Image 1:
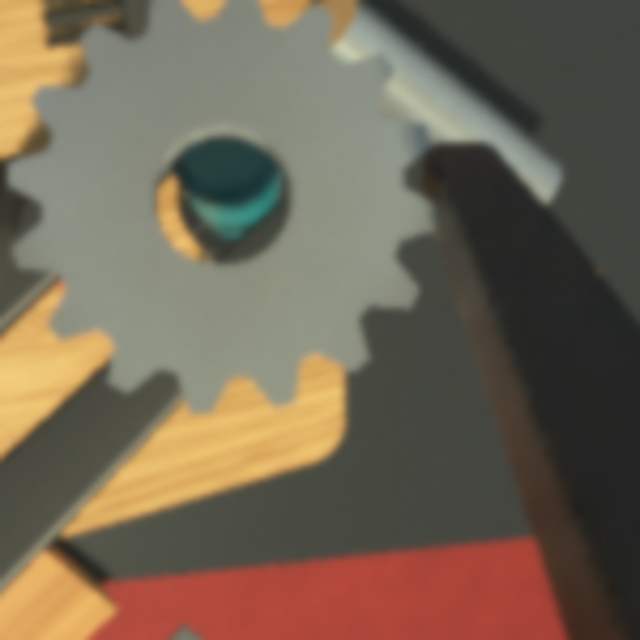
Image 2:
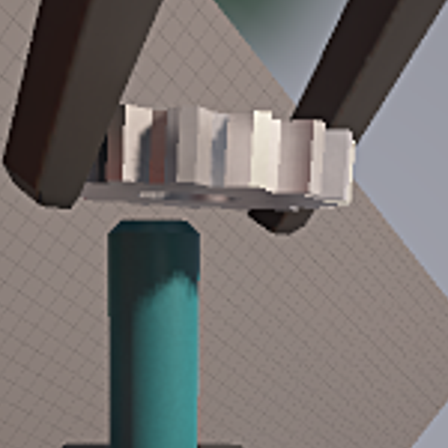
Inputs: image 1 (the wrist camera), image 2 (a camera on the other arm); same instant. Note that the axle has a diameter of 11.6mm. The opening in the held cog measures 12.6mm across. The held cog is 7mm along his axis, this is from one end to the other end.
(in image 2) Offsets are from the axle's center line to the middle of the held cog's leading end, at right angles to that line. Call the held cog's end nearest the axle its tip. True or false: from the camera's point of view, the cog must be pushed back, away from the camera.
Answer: True
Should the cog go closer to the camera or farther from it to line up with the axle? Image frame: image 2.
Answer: Farther
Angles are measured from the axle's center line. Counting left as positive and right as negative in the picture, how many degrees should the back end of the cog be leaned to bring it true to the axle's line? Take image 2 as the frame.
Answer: 2.3°
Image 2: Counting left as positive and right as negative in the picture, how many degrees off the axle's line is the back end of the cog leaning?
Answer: -2.3°
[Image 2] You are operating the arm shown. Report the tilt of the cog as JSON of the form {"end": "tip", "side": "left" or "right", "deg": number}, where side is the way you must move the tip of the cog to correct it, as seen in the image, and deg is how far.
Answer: {"end": "tip", "side": "right", "deg": 2.3}
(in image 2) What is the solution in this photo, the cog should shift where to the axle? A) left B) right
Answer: A
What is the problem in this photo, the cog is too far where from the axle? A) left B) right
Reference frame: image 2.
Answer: B
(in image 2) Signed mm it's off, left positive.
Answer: -4.2 mm
